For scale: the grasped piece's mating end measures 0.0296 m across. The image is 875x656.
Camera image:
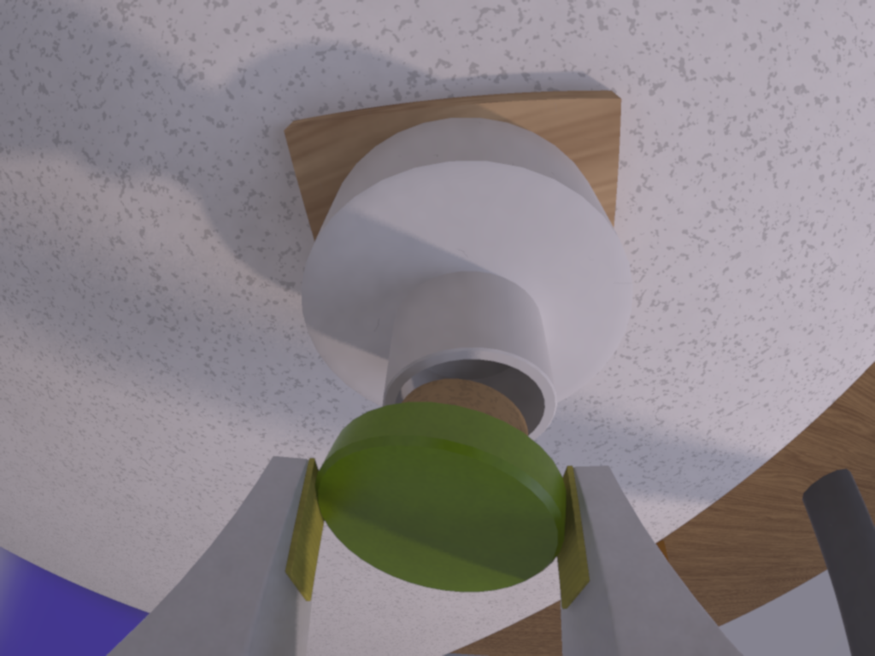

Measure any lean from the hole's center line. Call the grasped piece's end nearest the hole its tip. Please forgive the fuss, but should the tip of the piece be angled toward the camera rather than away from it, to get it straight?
Yes

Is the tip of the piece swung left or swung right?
It's swung right.

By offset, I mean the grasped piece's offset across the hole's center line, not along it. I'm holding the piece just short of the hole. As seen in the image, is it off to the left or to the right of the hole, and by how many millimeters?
To the left, 1.8 mm

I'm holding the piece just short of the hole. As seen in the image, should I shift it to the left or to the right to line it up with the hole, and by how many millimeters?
To the right, 1.8 mm

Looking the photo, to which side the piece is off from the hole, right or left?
Left
